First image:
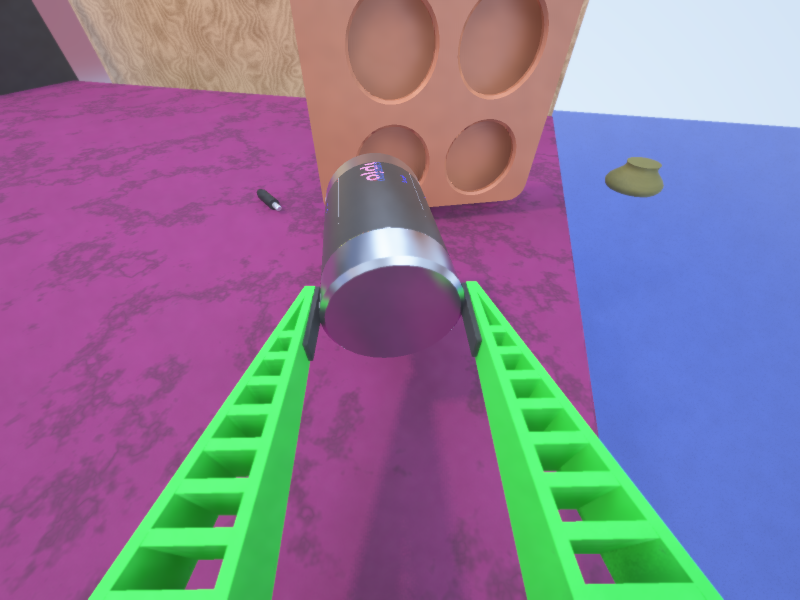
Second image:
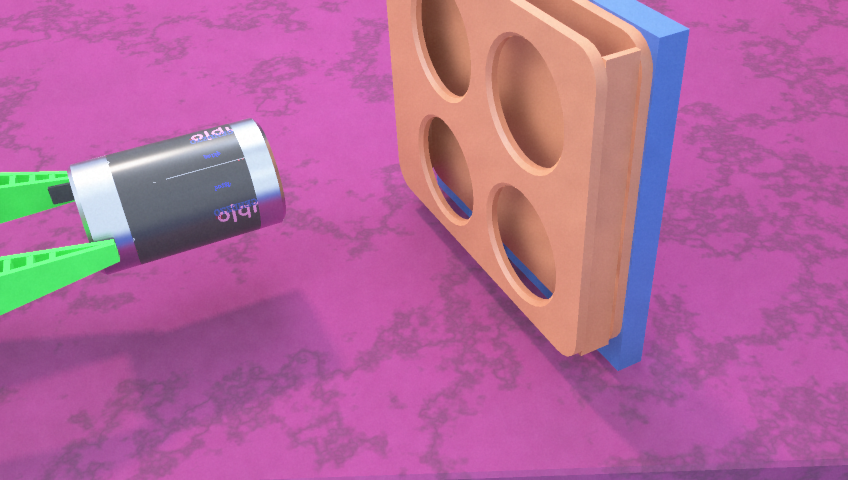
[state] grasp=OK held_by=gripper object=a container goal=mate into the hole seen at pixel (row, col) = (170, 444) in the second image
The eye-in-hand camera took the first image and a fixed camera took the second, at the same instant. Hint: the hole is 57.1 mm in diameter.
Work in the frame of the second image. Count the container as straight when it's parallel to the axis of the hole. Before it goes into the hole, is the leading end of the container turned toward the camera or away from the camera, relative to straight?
toward
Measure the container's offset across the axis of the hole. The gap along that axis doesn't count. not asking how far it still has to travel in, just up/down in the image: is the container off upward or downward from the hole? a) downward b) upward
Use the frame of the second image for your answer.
b
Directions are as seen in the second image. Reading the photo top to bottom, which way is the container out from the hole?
Toward the top
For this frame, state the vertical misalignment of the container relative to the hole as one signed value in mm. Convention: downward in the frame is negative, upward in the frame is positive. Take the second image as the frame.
+27.3 mm
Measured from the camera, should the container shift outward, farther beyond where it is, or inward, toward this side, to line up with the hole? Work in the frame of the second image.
Inward
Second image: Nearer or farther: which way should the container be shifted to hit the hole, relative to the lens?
Nearer
